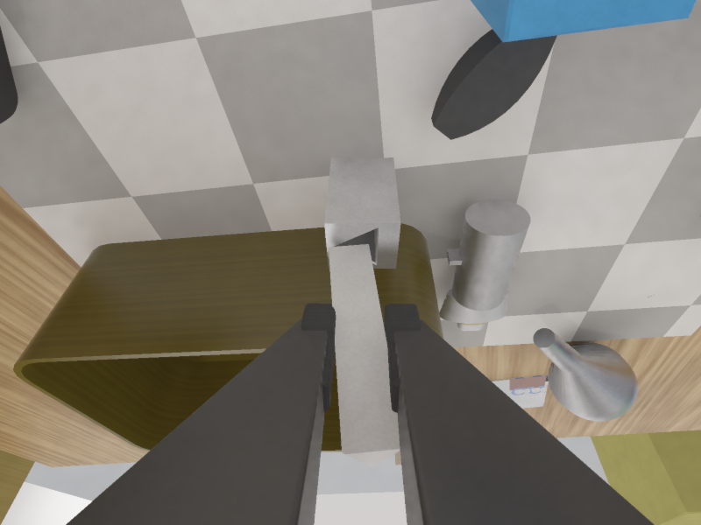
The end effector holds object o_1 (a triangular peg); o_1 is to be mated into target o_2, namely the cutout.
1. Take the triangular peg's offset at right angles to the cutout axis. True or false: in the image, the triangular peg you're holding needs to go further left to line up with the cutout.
False

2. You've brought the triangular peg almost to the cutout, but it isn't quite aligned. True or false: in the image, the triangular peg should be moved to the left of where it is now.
False

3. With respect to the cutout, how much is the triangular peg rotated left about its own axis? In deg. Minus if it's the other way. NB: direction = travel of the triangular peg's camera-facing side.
-30

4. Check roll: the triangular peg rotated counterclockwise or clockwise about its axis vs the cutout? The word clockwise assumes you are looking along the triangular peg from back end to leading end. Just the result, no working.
Clockwise
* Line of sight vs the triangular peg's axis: 43 degrees

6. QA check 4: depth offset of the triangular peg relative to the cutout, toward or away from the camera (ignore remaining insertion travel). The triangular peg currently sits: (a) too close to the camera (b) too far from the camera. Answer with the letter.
b

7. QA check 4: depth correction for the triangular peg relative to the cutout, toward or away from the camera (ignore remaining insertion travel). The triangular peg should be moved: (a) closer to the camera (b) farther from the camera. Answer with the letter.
a
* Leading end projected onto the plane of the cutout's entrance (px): (349, 251)

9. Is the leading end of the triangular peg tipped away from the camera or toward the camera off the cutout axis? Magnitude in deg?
Away, 3 degrees

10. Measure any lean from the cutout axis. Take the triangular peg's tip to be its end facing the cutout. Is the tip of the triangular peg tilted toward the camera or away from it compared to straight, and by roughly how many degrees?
Away from the camera, 3°
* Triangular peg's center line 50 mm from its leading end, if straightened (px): (343, 411)
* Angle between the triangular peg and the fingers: 19 degrees
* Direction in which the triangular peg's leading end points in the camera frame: [-0.09, -0.69, 0.71]
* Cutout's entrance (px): (362, 247)

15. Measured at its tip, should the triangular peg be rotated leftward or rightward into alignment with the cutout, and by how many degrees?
Rightward, 6°

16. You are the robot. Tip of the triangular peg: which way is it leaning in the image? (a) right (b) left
b
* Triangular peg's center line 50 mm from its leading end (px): (367, 405)

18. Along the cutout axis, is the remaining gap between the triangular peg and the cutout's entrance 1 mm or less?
Yes
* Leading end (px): (348, 253)
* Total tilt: 7 degrees
